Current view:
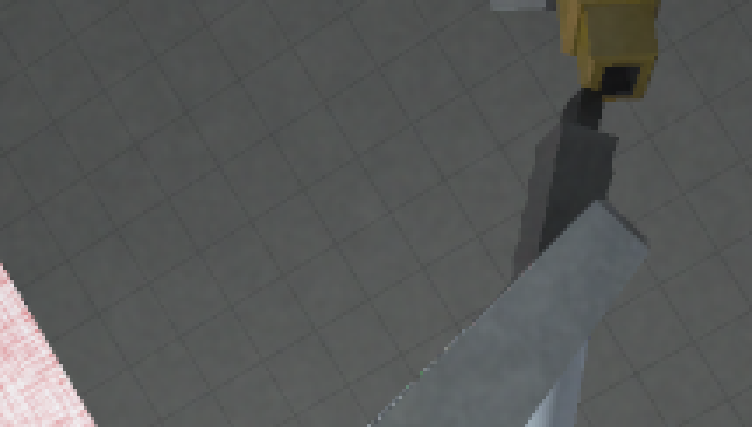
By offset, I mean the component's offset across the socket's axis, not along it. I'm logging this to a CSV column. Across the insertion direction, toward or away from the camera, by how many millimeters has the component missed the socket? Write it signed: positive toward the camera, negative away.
-1.7
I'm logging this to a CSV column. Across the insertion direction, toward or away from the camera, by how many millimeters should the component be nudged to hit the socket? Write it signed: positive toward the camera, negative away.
1.7
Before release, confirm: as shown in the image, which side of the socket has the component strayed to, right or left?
Left
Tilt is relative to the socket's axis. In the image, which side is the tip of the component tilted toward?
Right
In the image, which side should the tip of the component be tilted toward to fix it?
Left
